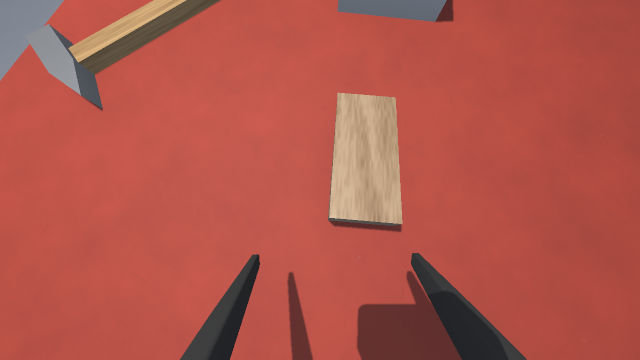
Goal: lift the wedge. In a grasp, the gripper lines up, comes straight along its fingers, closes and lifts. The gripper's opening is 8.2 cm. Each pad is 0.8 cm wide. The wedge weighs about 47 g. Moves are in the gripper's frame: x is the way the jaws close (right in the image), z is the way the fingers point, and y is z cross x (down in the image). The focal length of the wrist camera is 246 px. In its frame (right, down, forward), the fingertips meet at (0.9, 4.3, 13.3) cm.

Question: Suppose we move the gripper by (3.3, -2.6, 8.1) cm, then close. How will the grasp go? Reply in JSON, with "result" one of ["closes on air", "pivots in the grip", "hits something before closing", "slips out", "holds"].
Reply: {"result": "holds"}

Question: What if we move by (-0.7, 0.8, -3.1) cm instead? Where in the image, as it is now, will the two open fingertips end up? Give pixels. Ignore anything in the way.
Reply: (228, 319) and (421, 317)

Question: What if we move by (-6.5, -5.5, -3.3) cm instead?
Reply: (37, 177) and (276, 176)

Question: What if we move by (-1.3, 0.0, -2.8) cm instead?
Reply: (215, 297) and (405, 295)

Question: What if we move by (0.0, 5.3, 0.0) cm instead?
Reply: (265, 337) and (402, 335)

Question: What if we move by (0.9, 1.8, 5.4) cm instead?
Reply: (289, 239) and (395, 238)

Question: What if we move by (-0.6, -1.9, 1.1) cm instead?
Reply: (250, 218) and (396, 217)

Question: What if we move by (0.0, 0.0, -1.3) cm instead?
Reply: (252, 275) and (420, 274)
